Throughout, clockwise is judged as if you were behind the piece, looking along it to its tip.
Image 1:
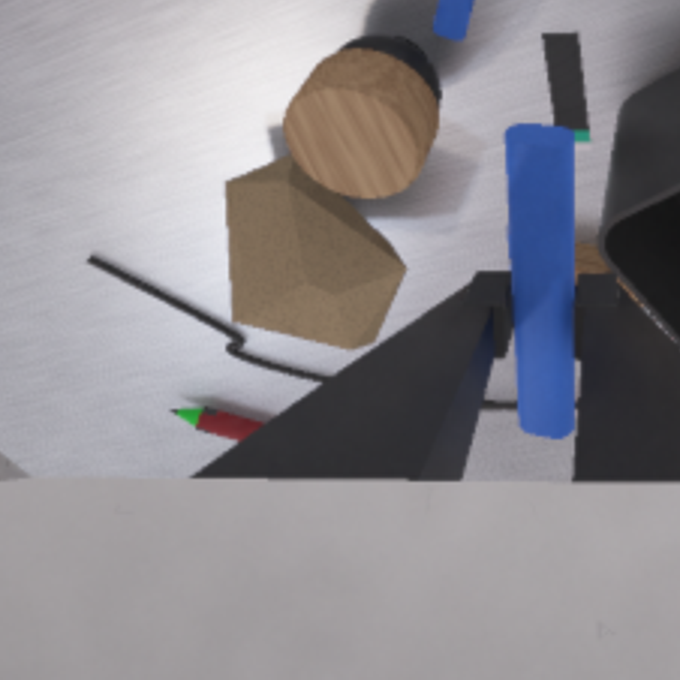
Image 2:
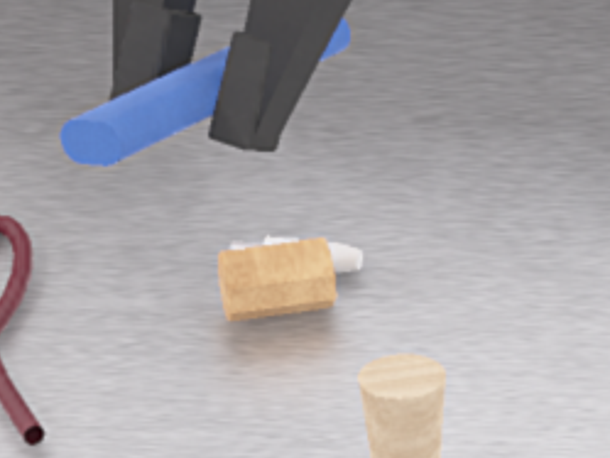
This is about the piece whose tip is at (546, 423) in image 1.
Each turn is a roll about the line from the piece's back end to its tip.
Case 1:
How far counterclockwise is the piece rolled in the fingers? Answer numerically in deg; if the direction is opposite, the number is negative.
-13

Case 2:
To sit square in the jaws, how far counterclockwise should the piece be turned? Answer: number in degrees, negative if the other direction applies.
13
